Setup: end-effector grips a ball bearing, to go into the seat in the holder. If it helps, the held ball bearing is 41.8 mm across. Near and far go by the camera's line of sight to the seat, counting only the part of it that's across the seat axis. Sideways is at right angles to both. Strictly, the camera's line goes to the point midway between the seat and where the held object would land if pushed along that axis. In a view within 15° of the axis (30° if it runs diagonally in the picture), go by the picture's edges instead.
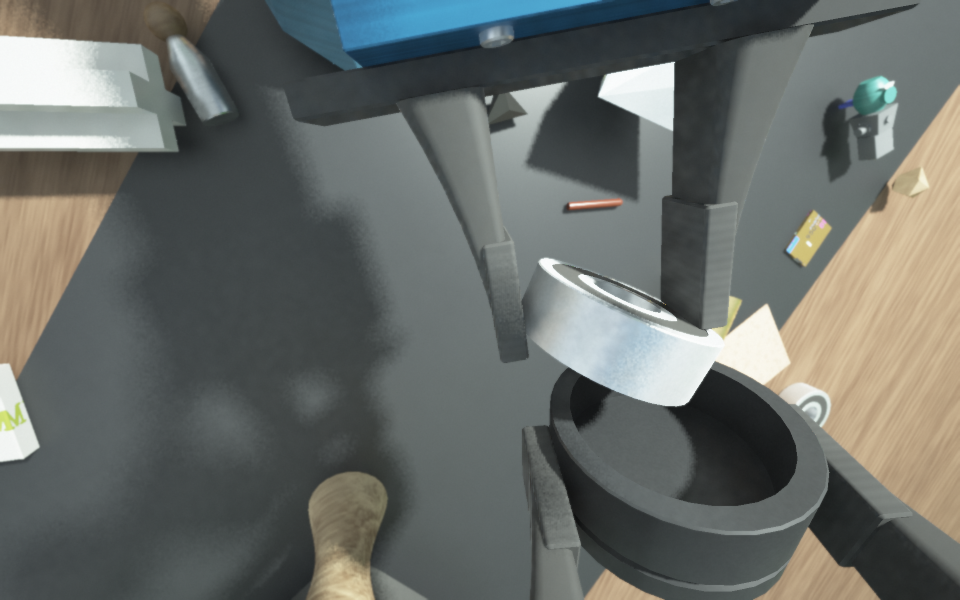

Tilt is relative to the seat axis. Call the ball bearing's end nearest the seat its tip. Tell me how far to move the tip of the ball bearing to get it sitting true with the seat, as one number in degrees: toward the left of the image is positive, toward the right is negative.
-18°

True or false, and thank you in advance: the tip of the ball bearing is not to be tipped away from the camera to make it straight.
False

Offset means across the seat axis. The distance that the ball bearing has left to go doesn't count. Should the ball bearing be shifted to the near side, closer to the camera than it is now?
Yes

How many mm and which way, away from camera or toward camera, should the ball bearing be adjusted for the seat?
6.0 mm toward the camera.

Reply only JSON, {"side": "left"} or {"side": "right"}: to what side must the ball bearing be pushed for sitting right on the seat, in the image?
{"side": "right"}

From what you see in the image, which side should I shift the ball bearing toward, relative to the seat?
The right
